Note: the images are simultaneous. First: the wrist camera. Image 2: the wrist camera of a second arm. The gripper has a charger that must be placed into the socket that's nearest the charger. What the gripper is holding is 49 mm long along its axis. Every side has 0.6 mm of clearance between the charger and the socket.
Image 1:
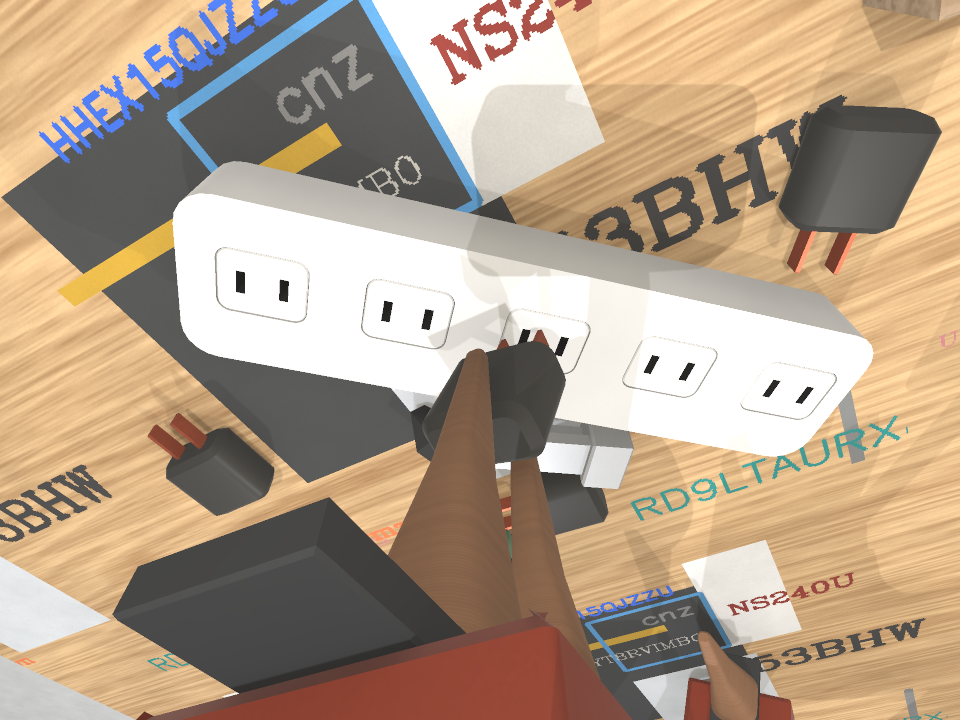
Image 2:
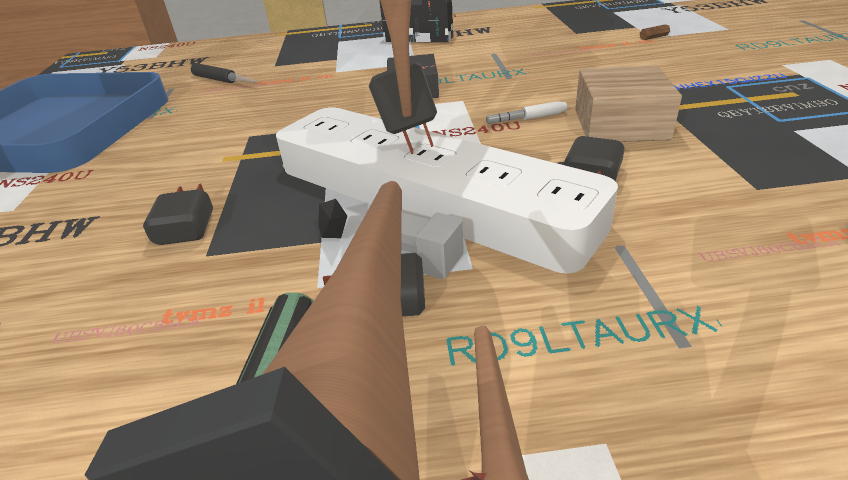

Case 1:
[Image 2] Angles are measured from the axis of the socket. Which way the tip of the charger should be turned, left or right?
It should be turned to the left.
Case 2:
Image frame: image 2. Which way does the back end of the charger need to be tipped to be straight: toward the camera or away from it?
The back end needs to be tipped toward the camera.
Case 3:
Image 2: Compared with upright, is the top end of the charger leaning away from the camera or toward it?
away
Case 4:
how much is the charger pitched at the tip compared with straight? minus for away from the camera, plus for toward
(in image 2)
+9.4°
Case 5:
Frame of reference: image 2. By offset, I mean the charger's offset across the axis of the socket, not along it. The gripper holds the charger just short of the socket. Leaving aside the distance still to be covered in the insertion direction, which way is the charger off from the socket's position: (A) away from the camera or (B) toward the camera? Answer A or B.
A
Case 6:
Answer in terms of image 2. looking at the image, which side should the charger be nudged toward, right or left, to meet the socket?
right
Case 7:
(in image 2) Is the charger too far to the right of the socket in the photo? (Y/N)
N
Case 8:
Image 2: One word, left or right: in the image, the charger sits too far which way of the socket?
left
